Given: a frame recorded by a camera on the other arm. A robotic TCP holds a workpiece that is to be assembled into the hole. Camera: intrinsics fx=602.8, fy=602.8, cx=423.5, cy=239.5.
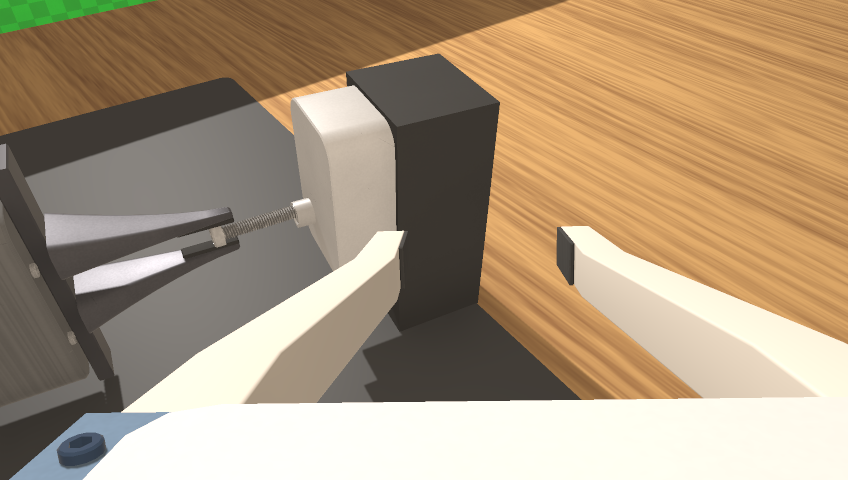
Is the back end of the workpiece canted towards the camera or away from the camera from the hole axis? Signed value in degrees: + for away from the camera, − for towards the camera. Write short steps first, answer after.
If it were straight, the workpiece would be seen about 80° from end-on
It's seen about 79° from end-on
Its back end leans 80 - 79 = 1° towards the camera, so its tip points away from the camera
So: -1
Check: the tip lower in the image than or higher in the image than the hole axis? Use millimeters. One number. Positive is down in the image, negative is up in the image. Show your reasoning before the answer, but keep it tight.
Tip at (294, 211), hole at (294, 215)
Gap along the axis ≈ 0.2 mm
Pushed straight in, it lands at (295, 211)
Its miss has a component of 3.6 px up in the image
Scale that way ≈ 2.39 px/mm
Offset = 3.6 / 2.39 = 1.5 mm
So: -1.5
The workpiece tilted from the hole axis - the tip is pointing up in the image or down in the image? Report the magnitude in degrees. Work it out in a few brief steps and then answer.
Tip at (294, 211)
30 mm back along its center line: (223, 233)
If it were straight, that would be at (222, 231)
The difference has a component of 2.1 px down in the image
At about 2.52 px/mm, that's 2.1 / 2.52 = 0.8 mm
Its back end leans asin(0.8 / 30) = 2° that way, so its tip points up in the image
So: up, 2°
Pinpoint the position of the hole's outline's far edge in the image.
(293, 215)
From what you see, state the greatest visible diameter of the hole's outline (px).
18 px
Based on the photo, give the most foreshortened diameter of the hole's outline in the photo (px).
3 px
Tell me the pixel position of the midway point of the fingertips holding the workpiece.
(235, 227)
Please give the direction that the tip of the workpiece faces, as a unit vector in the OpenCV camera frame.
[0.88, -0.31, 0.37]
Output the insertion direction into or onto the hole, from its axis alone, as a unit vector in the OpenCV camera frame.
[0.89, -0.29, 0.36]
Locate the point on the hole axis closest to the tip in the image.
(294, 215)
